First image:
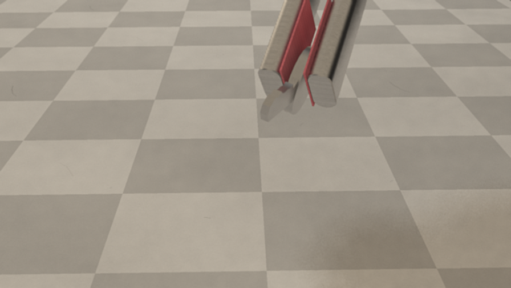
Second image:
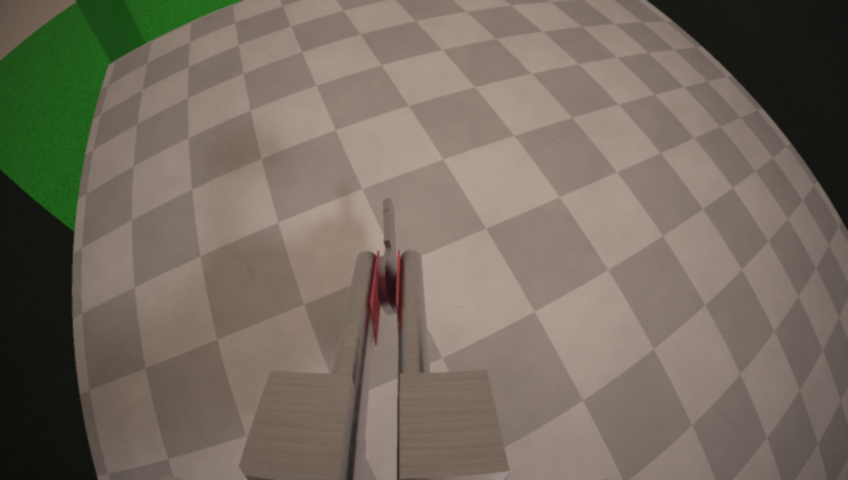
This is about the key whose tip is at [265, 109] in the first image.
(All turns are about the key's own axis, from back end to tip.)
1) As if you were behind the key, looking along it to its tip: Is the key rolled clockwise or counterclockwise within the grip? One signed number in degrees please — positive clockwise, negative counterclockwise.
-15

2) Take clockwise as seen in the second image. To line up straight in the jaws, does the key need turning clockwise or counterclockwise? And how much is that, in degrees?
clockwise, 15°
